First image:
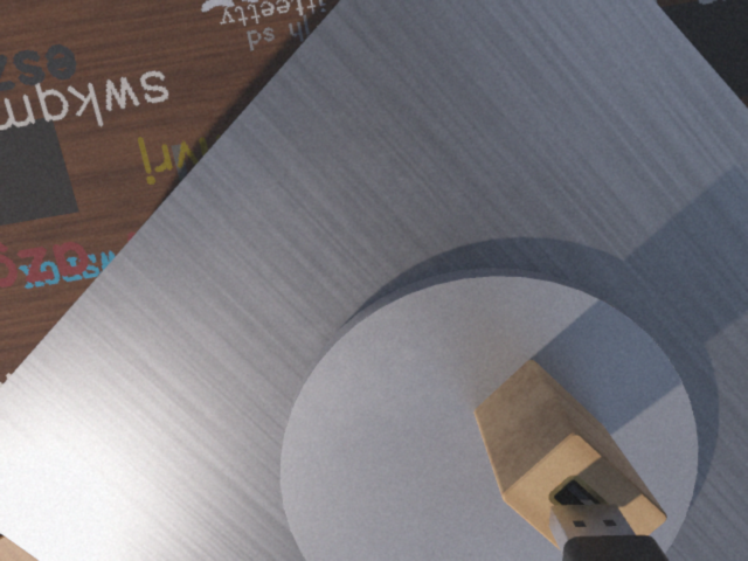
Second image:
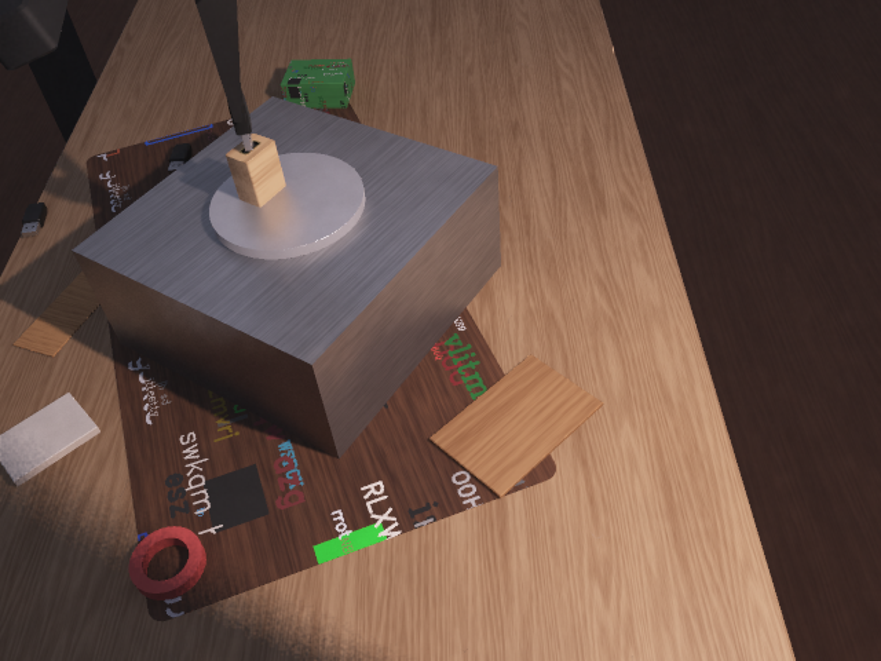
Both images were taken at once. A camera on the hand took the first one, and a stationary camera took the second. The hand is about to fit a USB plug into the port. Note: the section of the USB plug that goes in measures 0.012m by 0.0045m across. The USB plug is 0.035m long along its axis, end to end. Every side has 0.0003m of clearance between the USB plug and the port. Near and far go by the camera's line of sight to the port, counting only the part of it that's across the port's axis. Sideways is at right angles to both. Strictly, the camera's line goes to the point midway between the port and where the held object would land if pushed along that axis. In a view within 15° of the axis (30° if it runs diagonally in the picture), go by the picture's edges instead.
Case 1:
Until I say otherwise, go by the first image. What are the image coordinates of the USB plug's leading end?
(582, 514)
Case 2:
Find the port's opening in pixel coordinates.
(585, 508)
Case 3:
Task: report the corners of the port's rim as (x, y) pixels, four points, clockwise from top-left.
(552, 496), (573, 478), (619, 520), (598, 537)
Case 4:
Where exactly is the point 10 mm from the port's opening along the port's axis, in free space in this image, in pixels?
(604, 543)
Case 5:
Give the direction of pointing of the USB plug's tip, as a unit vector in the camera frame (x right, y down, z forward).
[-0.04, -0.27, 0.96]
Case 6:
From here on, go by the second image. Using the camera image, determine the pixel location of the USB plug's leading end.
(248, 145)
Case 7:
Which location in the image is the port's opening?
(250, 147)
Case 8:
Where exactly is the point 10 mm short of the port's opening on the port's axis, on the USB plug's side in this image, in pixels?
(246, 133)
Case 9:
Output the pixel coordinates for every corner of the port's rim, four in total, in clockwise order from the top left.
(240, 151), (253, 141), (259, 143), (246, 154)
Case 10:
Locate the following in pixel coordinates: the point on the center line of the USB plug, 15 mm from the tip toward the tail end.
(242, 124)
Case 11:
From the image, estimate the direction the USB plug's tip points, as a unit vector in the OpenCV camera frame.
[0.09, 0.70, 0.71]
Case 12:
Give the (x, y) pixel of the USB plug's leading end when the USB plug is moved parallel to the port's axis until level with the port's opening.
(249, 148)
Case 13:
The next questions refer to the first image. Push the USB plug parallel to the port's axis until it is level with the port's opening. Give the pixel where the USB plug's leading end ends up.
(578, 507)
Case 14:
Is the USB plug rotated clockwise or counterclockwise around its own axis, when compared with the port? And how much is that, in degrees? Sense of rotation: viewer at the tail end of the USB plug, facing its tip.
Counterclockwise, 44°
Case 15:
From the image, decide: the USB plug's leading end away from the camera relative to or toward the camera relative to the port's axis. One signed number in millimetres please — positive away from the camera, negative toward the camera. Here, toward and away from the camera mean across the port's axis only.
-1
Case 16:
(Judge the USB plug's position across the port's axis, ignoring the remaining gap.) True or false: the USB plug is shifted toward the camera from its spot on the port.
True
